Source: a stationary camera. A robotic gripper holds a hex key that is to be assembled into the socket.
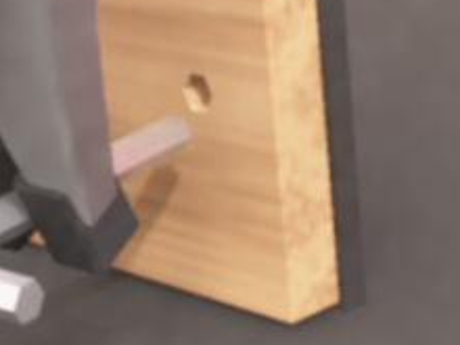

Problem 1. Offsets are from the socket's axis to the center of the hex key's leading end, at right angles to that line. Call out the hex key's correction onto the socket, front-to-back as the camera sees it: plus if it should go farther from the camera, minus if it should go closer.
-1.3 mm
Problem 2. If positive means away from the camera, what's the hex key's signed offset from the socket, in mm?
+1.3 mm
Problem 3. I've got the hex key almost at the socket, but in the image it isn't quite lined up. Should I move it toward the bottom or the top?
top
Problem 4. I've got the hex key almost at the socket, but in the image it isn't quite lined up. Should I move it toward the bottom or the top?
top
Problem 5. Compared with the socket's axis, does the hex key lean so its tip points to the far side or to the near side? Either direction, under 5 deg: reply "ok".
far side
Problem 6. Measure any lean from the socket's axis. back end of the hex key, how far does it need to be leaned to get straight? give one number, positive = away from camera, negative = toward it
+11°
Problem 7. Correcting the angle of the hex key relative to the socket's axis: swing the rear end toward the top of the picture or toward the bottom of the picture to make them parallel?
up
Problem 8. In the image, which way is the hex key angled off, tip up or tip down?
Tip up
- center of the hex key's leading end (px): (178, 132)
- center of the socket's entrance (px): (197, 92)
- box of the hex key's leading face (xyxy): [164, 115, 192, 149]
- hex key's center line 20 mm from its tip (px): (90, 176)
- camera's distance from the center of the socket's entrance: 25.9 cm
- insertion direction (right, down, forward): [0.70, -0.29, 0.65]
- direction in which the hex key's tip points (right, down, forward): [0.54, -0.34, 0.77]
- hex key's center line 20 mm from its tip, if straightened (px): (68, 170)
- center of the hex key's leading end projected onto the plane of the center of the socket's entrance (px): (202, 124)
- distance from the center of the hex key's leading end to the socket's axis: 0.0048 m
